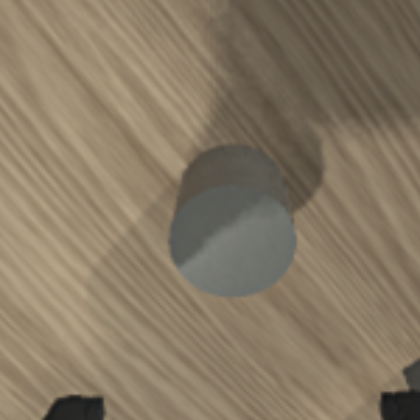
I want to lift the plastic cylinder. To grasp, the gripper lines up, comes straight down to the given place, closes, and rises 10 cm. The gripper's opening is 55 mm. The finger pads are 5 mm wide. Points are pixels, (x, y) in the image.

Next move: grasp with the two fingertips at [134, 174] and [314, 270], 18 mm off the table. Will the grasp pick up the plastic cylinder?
Yes
